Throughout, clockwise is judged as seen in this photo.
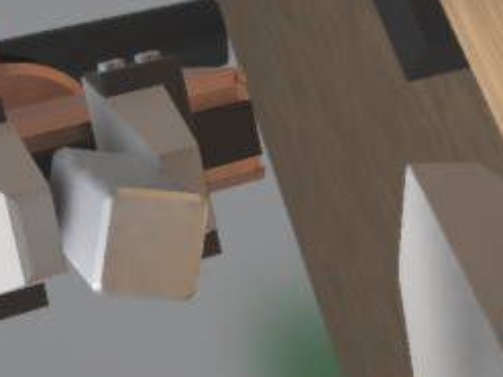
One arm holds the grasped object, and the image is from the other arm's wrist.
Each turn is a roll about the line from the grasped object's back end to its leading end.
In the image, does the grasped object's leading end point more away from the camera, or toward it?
toward

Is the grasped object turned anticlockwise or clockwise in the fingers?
clockwise

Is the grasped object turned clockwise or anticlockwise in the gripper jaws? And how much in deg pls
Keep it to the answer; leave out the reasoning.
20° clockwise
